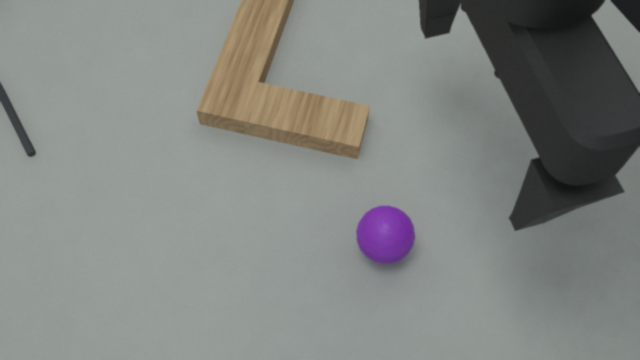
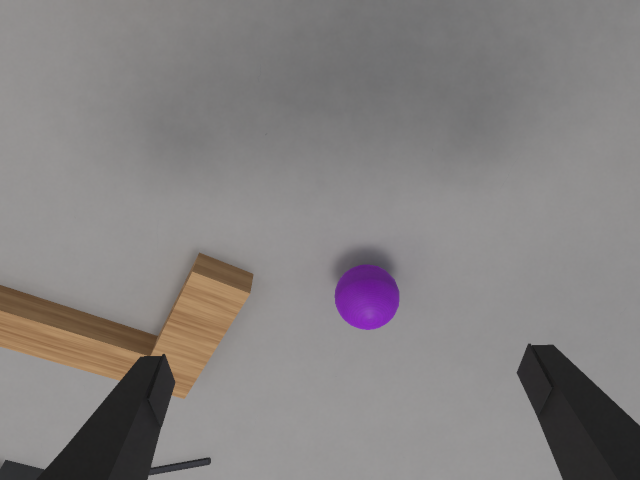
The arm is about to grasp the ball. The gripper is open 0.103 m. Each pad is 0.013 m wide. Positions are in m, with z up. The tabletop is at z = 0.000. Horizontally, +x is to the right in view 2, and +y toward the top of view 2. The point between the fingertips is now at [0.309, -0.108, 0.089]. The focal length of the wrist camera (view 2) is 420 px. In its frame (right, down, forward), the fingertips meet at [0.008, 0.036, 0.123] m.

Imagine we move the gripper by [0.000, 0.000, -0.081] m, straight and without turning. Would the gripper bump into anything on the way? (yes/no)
no

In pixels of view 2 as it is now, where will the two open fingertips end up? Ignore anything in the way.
[220, 217] and [448, 210]

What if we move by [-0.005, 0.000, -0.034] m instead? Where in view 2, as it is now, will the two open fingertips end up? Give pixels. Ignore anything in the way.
[181, 290] and [468, 281]

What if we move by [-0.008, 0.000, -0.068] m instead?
[196, 235] and [438, 228]

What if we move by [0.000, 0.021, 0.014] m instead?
[135, 361] and [571, 348]

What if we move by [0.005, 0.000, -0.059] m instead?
[221, 247] and [474, 240]

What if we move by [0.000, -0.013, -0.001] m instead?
[180, 393] and [508, 383]

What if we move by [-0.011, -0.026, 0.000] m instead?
[153, 419] and [465, 410]

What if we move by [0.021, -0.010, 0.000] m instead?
[245, 388] and [579, 379]
